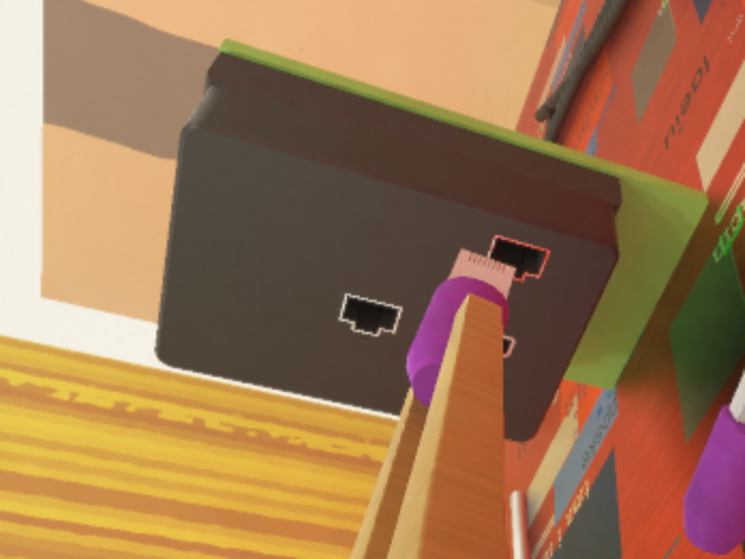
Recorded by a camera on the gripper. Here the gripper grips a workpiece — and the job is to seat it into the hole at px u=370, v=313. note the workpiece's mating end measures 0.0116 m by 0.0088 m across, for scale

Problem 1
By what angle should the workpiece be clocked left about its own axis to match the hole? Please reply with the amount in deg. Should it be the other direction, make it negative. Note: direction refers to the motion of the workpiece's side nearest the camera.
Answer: 0

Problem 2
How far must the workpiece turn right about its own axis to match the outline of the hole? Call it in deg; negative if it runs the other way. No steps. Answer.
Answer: 0

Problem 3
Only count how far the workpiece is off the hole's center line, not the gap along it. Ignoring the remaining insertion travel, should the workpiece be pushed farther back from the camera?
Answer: Yes.

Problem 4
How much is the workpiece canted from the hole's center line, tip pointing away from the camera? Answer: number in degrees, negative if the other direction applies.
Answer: +5

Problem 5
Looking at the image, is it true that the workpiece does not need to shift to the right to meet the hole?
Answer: Yes

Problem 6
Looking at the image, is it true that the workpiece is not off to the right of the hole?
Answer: No

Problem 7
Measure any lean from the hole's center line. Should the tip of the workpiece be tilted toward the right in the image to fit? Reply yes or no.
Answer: no

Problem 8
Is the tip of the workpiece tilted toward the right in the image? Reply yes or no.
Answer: yes
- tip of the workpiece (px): [484, 270]
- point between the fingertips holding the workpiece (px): [455, 344]
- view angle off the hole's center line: 39°
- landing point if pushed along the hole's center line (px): [488, 218]
